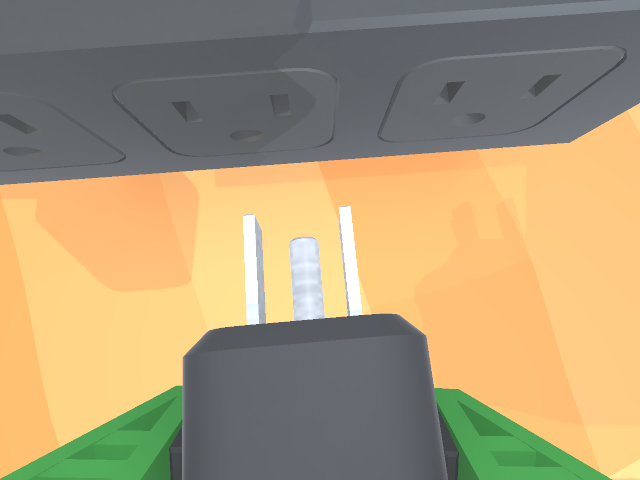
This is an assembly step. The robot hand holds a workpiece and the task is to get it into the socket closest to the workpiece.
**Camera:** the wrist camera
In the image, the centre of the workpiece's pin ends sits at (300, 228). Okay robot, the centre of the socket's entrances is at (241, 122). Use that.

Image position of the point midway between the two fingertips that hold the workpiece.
(316, 400)
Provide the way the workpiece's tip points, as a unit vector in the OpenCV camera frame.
[-0.08, -0.95, 0.29]
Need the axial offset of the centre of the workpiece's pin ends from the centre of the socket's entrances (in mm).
16.1
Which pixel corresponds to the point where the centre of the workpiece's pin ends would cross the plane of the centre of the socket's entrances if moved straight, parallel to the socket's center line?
(293, 124)
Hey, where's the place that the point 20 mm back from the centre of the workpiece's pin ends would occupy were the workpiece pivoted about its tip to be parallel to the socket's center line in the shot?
(310, 364)
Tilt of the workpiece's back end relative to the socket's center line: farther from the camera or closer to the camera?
Closer
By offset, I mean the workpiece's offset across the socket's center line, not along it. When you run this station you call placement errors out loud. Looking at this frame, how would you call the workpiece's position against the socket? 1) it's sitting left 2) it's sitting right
2
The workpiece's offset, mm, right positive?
7.8 mm
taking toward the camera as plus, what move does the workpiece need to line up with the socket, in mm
+1.6 mm
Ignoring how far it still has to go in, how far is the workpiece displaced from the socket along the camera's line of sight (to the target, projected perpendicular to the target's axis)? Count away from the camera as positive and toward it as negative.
+1.6 mm
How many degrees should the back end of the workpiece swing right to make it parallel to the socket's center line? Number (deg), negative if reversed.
1
